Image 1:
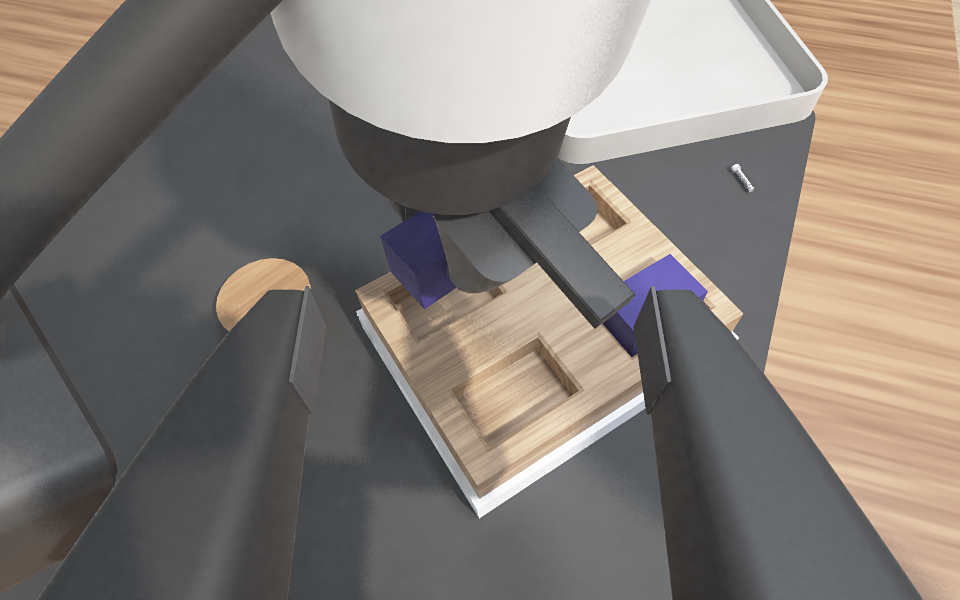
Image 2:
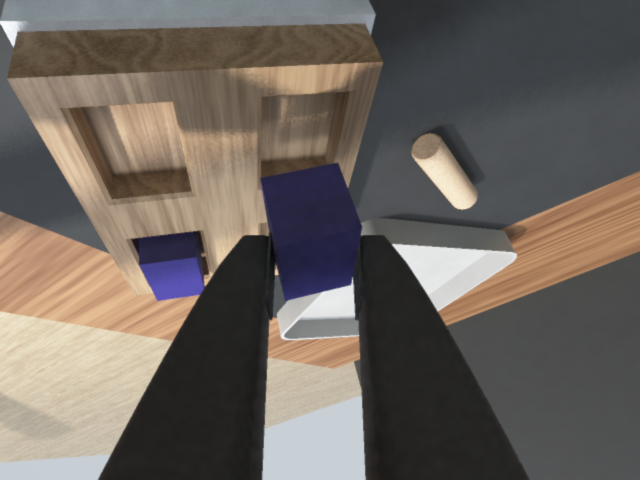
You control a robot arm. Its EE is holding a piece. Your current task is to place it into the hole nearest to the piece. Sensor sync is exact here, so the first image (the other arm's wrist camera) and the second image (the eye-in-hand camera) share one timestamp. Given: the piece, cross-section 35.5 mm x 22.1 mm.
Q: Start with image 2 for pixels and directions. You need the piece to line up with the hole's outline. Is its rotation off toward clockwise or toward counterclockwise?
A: It's off toward counterclockwise.
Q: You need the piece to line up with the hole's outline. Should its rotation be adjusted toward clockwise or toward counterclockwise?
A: It should be adjusted toward clockwise.
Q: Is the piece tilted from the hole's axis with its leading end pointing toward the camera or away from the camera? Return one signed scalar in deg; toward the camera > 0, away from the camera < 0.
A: 1
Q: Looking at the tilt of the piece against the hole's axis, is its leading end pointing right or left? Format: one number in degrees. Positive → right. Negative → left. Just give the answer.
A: -2
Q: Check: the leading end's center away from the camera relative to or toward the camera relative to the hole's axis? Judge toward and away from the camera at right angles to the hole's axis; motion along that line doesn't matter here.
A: toward
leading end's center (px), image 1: (445, 265)
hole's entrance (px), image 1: (444, 291)
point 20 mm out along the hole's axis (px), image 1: (439, 264)
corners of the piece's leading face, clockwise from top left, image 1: (391, 272), (464, 225), (499, 258), (424, 309)
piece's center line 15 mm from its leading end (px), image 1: (440, 241)
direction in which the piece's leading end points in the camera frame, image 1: [0.06, 0.55, 0.83]
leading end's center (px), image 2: (300, 206)
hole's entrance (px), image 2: (301, 145)
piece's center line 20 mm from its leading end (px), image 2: (317, 262)
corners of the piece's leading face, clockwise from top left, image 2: (259, 177), (338, 162), (332, 229), (270, 243)
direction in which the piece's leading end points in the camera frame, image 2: [-0.25, -0.84, 0.49]
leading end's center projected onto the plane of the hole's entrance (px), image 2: (285, 146)
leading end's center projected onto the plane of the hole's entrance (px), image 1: (451, 300)
